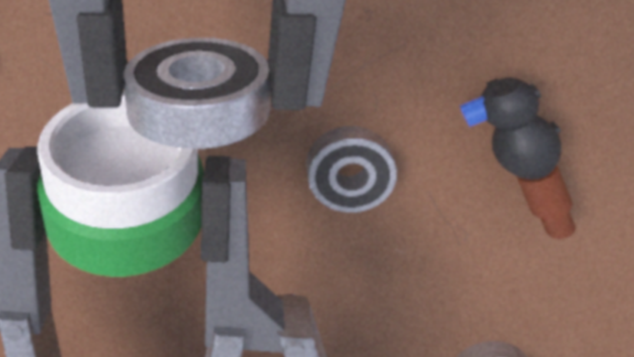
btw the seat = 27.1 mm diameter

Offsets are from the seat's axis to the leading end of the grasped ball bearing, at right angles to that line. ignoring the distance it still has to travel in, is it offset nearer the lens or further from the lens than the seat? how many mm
nearer the lens, 10 mm
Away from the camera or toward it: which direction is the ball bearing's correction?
Away from the camera.
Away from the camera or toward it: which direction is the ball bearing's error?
Toward the camera.
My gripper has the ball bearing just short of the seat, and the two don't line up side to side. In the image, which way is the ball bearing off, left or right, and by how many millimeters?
Right, 16 mm
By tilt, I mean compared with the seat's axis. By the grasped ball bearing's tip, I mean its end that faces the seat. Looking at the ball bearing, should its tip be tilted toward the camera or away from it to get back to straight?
away
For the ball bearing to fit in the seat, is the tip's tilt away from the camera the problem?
No
